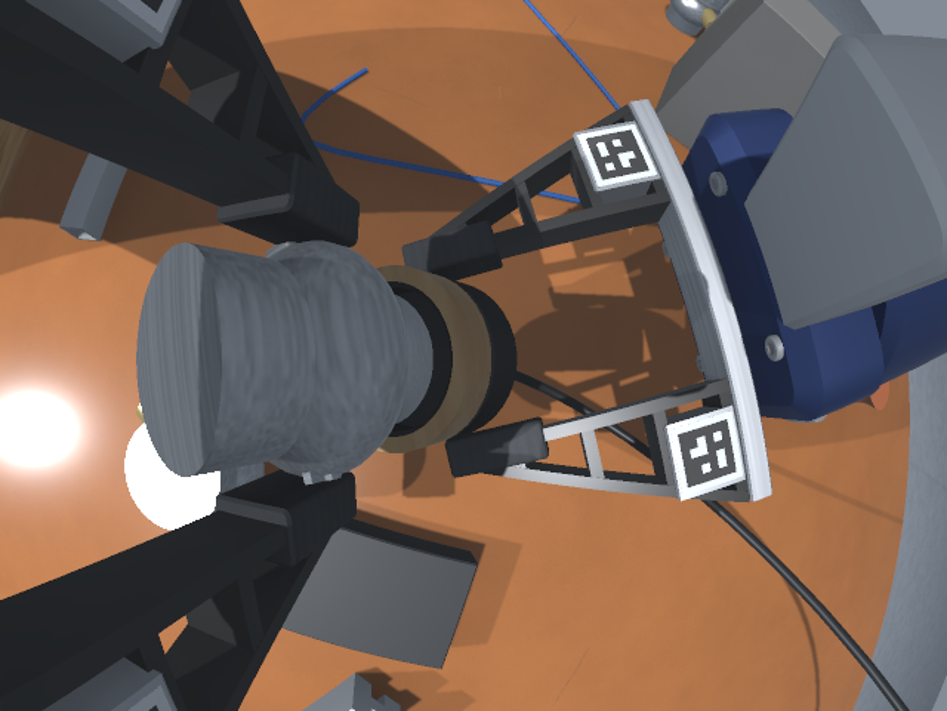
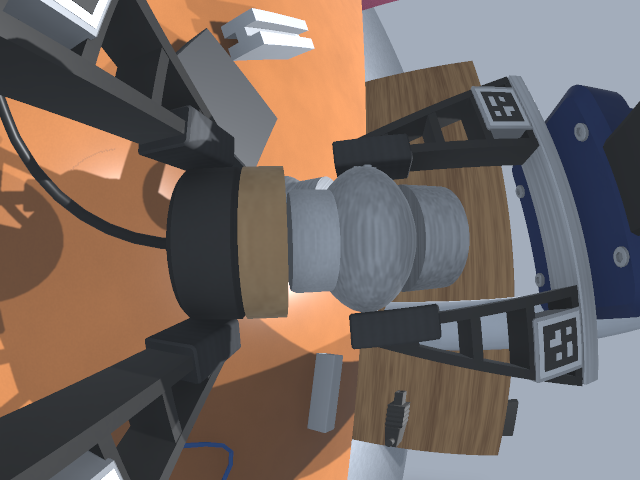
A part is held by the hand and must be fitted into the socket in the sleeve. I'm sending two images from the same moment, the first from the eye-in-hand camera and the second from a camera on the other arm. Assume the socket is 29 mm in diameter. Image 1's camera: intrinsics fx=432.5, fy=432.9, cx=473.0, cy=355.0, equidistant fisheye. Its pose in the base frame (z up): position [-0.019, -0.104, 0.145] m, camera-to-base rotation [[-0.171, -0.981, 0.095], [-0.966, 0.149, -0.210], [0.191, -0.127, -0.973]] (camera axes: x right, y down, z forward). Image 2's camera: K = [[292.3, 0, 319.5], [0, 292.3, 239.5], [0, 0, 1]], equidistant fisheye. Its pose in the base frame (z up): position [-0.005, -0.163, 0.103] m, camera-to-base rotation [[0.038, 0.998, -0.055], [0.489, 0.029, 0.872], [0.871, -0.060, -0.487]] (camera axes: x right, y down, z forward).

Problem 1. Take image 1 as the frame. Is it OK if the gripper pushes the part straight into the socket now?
Yes. It's lined up and straight, so push it straight in.
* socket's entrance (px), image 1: (385, 359)
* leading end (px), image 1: (380, 359)
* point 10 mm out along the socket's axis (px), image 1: (350, 359)
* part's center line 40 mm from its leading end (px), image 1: (189, 359)
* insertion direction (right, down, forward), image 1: [0.46, 0.00, 0.89]
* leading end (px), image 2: (288, 241)
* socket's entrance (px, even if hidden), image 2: (282, 241)
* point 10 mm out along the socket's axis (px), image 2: (322, 240)
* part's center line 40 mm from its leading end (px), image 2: (429, 237)
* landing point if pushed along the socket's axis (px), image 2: (282, 241)
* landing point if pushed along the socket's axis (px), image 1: (385, 359)
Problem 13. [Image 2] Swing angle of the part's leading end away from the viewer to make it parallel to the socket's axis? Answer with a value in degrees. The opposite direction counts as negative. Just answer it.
0
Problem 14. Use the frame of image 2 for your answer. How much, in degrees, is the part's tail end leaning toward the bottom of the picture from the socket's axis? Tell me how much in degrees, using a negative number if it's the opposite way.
0
